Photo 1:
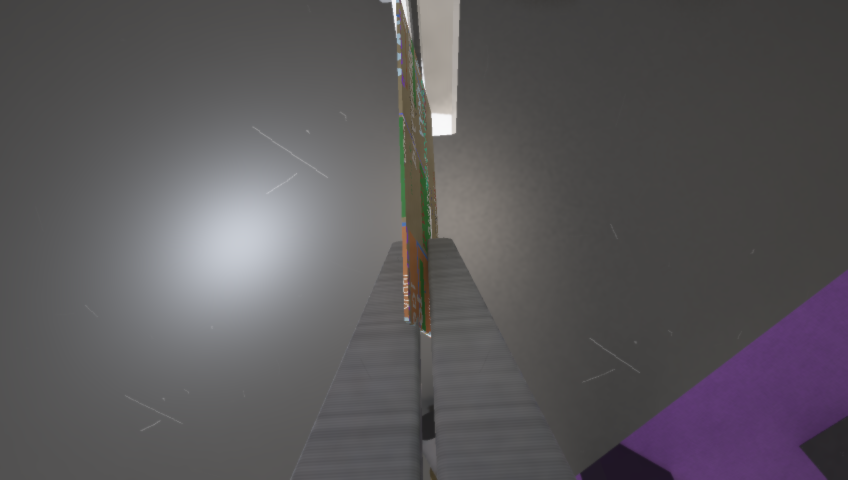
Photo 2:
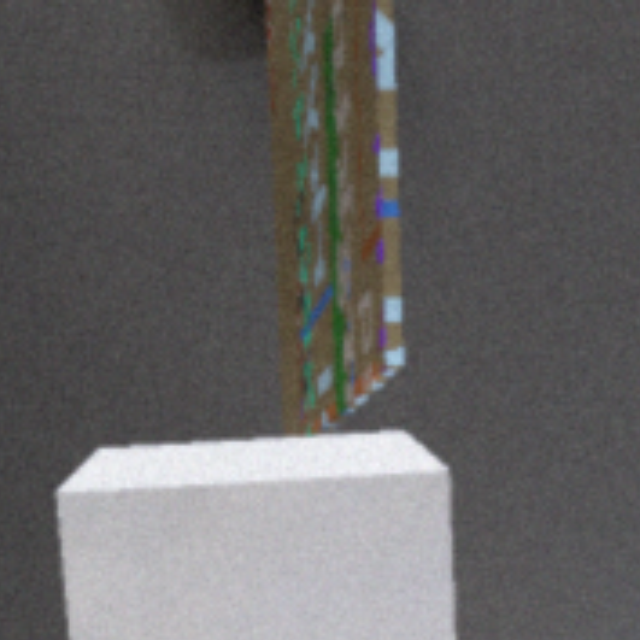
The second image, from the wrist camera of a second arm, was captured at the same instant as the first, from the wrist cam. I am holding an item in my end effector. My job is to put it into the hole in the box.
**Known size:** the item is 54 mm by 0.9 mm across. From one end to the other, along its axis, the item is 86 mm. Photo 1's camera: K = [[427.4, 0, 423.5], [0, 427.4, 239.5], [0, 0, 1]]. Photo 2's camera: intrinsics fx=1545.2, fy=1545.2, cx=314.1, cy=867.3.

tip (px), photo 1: (416, 63)
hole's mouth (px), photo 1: (417, 65)
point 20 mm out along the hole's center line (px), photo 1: (421, 114)
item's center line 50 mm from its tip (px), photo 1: (423, 206)
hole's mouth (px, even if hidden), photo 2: (326, 456)
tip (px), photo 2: (329, 429)
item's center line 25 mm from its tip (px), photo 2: (315, 43)
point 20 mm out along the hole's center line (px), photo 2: (310, 155)
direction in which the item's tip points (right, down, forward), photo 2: [0.04, 0.99, 0.17]
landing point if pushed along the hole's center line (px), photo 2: (330, 455)
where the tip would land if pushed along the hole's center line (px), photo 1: (416, 59)

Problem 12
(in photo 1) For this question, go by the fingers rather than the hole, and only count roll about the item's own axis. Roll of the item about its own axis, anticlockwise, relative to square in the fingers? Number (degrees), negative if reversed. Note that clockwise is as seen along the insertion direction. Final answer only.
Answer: 7

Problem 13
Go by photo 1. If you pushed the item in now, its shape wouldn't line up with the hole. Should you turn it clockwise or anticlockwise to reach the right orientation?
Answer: Turn it clockwise.

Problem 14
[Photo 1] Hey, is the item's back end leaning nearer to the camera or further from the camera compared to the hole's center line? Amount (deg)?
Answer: further, 4°

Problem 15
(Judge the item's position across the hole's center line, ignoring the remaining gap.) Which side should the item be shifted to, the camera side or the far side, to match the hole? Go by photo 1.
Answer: The far side, 2.4 mm.

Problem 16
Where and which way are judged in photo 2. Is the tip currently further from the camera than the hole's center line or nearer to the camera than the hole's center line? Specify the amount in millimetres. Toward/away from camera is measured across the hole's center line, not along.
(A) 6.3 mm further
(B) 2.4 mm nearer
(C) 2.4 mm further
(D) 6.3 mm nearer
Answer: B

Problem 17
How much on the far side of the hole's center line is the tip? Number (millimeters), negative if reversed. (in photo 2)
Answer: -2.4

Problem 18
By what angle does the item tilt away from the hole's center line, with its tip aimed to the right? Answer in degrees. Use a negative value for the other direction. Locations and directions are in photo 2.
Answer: -1

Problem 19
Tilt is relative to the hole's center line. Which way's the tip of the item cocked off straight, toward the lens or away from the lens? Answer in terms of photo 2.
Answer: Toward
